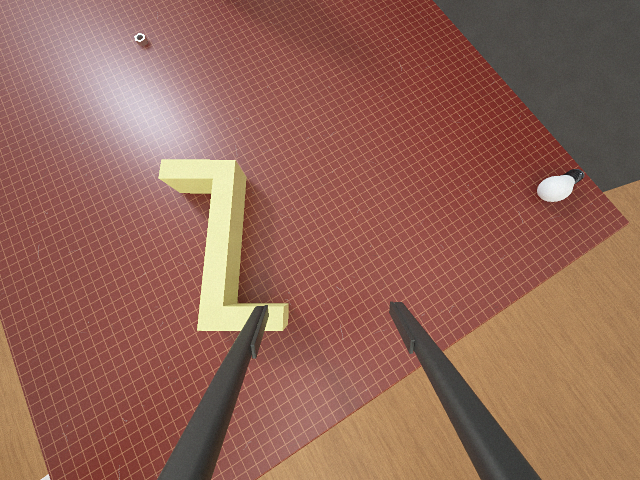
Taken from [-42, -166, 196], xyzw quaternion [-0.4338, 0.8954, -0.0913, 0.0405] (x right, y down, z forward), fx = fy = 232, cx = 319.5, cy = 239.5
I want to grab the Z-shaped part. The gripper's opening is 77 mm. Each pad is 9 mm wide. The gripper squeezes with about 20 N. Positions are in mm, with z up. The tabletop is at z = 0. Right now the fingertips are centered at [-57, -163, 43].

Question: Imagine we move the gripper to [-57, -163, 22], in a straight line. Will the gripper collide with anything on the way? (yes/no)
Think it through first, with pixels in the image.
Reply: Path of the gripper's tip: [329, 308] to [327, 305]
Height above the table: 43 mm to 22 mm
After 13 mm, a finger hits the Z-shaped part at [270, 313].
Answer: yes
